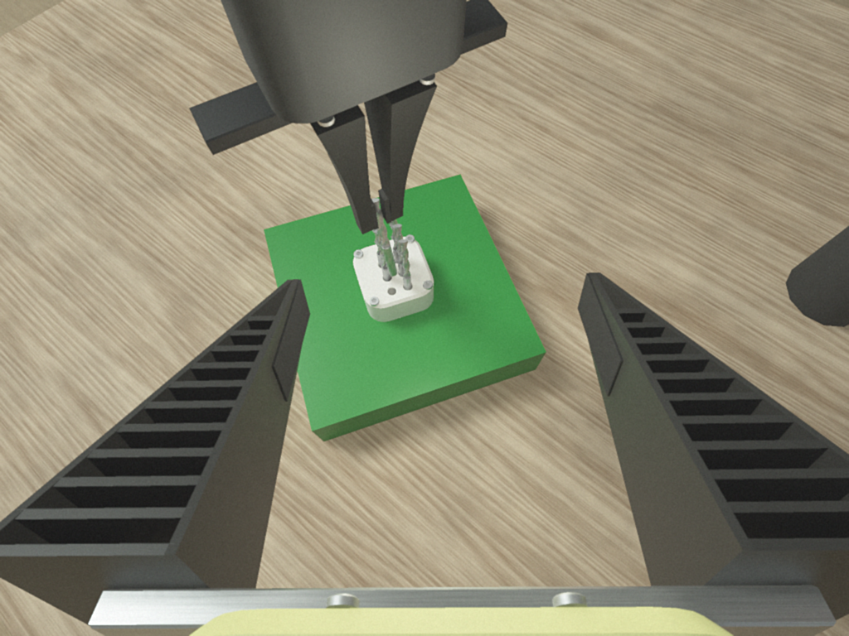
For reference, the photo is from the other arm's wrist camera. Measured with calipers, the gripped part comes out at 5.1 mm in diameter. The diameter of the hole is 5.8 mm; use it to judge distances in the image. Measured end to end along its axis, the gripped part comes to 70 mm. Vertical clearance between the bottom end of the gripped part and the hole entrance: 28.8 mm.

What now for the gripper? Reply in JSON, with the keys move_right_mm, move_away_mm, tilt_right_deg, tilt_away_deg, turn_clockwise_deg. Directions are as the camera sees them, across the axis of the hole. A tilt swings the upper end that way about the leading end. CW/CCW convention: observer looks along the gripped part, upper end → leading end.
{"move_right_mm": -2.6, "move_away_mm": 3.7, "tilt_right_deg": 3, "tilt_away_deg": 1, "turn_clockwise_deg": 0}
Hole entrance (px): [392, 291]
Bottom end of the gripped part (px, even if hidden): [393, 273]
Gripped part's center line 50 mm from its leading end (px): [380, 224]
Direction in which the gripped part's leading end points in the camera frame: [0.07, 0.39, 0.92]
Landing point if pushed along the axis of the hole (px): [396, 295]
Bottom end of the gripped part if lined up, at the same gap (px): [388, 268]
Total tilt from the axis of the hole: 3°
